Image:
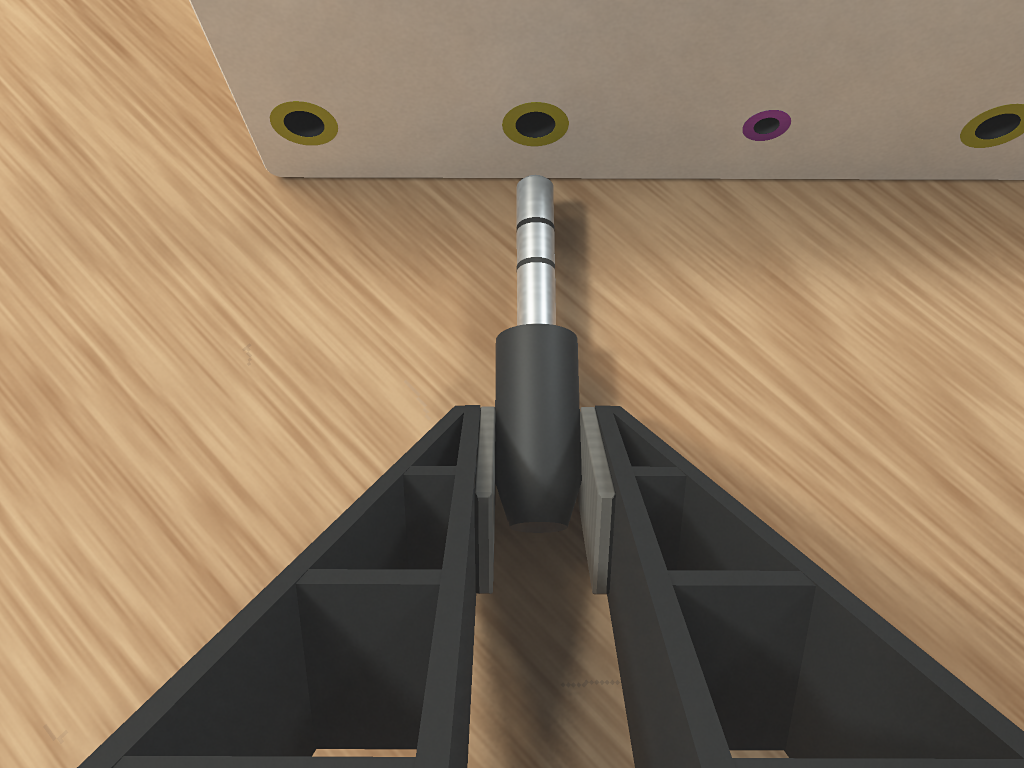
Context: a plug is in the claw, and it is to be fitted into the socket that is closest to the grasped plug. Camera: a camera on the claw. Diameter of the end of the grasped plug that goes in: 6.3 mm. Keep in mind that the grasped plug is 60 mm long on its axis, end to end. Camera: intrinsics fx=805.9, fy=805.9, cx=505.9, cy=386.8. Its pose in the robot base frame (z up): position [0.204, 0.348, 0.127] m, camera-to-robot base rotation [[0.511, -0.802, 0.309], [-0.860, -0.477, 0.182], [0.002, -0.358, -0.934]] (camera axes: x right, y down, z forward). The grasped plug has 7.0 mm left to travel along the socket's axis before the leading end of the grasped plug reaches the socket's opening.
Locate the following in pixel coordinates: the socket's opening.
(535, 124)

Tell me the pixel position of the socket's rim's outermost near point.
(535, 111)

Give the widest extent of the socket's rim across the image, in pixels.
40

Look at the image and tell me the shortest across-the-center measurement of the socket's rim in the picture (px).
26

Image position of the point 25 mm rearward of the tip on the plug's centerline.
(536, 312)

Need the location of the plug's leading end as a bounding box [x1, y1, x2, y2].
[522, 174, 547, 189]

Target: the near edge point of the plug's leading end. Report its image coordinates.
(534, 174)

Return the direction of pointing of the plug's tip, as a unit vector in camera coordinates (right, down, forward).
[0.00, -0.94, 0.35]

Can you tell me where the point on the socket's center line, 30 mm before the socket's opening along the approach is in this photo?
(537, 282)

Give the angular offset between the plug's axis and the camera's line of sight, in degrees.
55

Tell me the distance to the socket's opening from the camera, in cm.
14.3 cm

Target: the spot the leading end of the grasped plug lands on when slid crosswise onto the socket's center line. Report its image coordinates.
(535, 159)

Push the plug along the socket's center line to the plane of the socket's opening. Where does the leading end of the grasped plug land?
(534, 149)

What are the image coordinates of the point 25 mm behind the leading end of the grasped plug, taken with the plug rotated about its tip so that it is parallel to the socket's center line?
(536, 312)

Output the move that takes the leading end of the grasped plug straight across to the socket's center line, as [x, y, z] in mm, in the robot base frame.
[0.0, 0.1, 6.4]

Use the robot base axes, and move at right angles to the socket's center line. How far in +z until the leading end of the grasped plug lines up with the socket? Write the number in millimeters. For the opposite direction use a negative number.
+6.4

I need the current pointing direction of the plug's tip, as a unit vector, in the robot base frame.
[0.86, 0.51, 0.01]

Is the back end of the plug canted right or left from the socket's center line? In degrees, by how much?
0°

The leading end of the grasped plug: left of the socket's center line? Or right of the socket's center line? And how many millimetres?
0.2 mm left

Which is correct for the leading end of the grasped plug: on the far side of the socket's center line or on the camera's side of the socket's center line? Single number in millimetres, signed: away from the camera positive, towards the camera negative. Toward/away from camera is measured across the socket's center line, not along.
+6.4

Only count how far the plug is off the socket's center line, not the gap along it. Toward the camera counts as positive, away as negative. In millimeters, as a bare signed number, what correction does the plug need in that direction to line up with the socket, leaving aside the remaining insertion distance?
6.4

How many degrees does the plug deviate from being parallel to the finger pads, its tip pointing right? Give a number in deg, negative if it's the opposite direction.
0

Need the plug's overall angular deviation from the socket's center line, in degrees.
0
